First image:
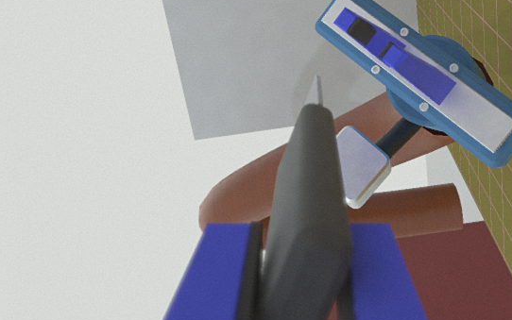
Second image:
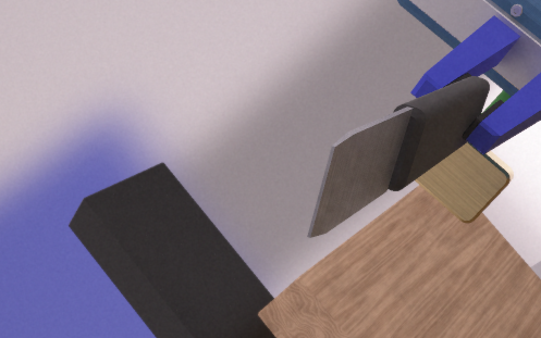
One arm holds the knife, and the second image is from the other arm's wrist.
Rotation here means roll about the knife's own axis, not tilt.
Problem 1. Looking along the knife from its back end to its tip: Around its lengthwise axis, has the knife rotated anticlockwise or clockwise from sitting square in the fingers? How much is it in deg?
Clockwise, 21°
